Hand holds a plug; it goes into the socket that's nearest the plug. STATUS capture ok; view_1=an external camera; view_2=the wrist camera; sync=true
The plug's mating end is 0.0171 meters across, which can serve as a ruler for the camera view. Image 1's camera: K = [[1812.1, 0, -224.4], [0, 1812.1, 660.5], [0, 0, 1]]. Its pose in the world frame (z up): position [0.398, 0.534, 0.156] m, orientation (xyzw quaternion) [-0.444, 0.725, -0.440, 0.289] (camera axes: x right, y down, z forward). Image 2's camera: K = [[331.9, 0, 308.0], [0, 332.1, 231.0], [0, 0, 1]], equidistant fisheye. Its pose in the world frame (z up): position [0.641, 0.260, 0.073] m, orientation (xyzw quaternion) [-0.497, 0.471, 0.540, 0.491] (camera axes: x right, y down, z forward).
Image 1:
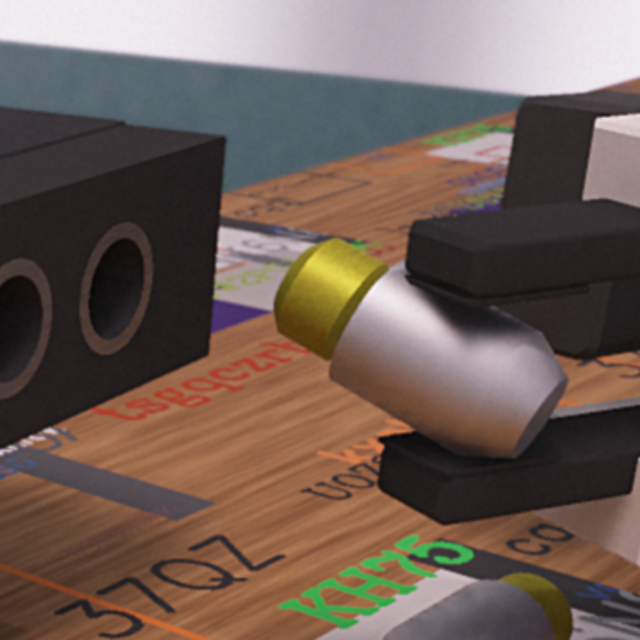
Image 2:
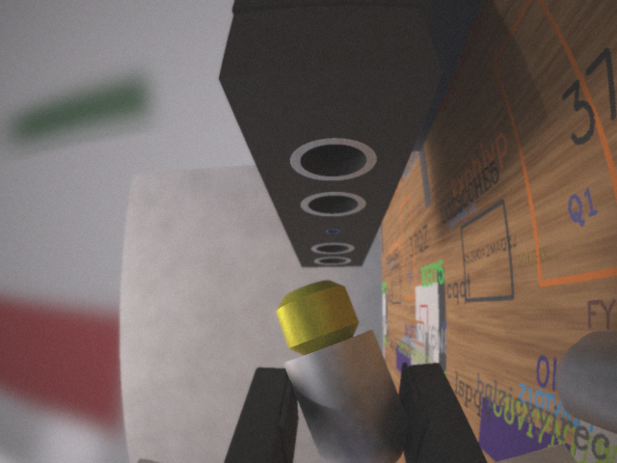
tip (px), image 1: (295, 279)
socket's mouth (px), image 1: (116, 289)
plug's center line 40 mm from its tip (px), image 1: (516, 404)
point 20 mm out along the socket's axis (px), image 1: (219, 307)
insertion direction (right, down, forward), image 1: [-0.74, -0.28, 0.61]
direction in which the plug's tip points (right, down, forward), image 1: [-0.72, -0.56, 0.40]
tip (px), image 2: (307, 290)
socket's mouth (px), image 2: (333, 161)
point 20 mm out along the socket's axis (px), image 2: (335, 234)
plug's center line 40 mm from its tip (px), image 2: (367, 447)
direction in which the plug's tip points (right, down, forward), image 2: [-0.34, -0.88, 0.33]
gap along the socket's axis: 33.3 mm
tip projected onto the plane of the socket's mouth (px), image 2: (307, 162)
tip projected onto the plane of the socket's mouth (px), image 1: (118, 249)
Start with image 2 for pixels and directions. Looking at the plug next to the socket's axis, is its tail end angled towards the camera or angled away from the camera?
towards
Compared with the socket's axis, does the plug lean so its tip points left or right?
left
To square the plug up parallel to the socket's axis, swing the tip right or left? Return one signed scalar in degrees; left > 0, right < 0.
-20.2
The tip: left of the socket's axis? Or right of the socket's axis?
left
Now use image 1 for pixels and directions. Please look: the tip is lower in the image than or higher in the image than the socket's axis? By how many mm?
higher, 6.6 mm
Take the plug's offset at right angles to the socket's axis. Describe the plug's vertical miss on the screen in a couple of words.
Too far up
